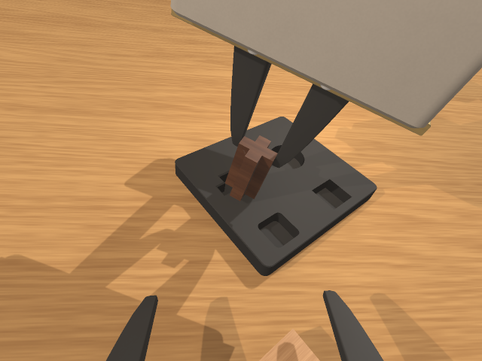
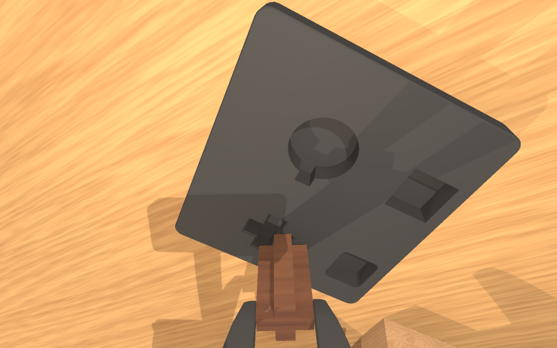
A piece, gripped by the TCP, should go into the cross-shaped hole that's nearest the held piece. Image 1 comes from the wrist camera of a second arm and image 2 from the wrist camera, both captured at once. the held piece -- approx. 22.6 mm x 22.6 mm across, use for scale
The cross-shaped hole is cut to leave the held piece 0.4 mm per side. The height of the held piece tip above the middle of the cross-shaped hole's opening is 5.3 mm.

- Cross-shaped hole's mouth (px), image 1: [234, 183]
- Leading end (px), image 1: [241, 187]
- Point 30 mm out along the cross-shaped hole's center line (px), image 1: [239, 152]
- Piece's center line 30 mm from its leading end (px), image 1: [254, 157]
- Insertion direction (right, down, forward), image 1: [-0.11, 0.67, 0.73]
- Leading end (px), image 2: [283, 251]
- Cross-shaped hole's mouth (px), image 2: [268, 235]
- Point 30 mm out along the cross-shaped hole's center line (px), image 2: [257, 285]
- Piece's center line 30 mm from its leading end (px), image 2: [284, 305]
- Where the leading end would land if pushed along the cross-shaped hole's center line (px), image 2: [284, 243]
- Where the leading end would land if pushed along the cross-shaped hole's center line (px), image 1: [240, 192]

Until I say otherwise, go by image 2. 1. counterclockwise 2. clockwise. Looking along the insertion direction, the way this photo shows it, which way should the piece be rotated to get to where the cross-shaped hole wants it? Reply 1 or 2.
2

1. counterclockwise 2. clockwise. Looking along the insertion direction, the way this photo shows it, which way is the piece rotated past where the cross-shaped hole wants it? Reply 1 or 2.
1

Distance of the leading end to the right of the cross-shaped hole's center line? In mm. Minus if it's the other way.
+8.4

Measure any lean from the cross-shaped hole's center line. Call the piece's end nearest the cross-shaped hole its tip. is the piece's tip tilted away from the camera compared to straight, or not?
yes

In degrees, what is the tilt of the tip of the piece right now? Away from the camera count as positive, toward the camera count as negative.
+2°

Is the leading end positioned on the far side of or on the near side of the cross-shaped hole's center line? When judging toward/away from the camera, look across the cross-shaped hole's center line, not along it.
Far side

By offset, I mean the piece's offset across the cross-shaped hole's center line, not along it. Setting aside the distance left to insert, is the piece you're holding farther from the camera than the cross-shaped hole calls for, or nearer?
Farther

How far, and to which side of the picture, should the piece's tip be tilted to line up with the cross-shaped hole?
8° to the right

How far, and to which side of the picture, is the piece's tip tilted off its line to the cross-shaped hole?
8° to the left

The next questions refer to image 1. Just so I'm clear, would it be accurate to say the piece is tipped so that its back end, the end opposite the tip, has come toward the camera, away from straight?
Yes

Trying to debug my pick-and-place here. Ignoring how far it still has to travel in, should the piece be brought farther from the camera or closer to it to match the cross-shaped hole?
Farther

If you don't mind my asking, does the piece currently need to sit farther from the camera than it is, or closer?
farther

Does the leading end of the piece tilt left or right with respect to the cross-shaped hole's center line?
Left

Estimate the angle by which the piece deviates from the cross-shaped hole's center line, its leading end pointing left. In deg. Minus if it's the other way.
+8
